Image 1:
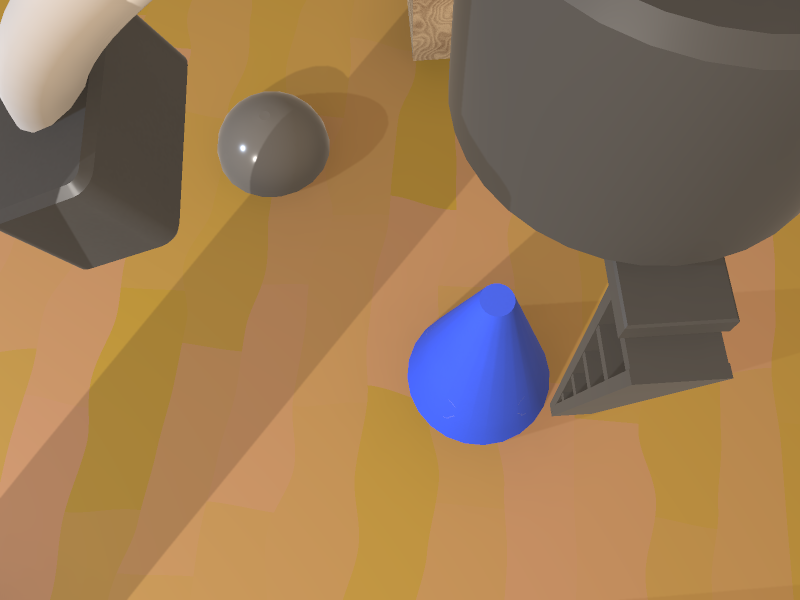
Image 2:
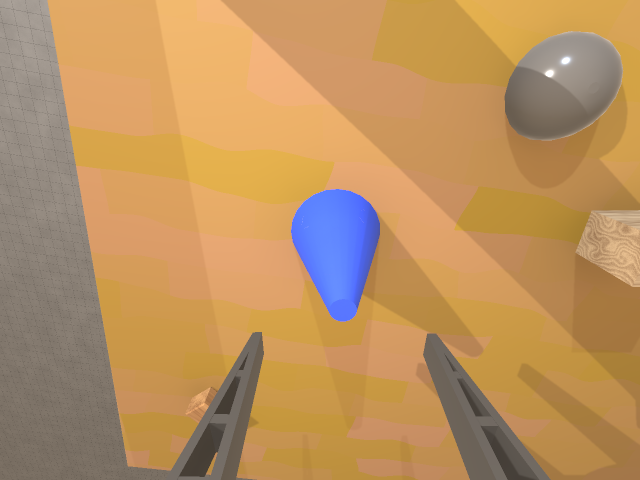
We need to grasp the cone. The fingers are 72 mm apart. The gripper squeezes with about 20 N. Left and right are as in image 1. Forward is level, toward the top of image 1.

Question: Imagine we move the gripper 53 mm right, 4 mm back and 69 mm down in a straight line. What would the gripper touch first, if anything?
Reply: Nothing
